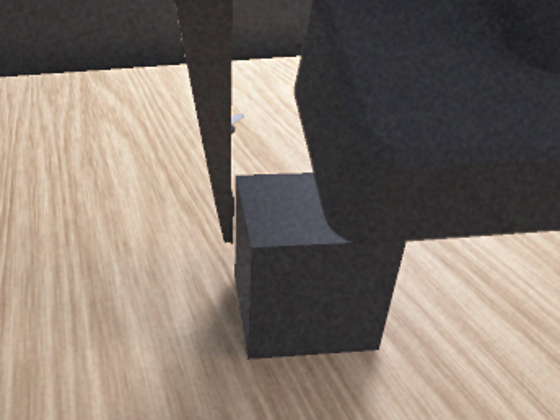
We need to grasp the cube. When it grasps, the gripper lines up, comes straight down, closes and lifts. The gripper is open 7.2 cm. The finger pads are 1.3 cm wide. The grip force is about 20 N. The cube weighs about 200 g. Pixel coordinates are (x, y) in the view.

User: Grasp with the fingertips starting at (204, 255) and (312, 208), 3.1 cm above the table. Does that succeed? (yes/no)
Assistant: no
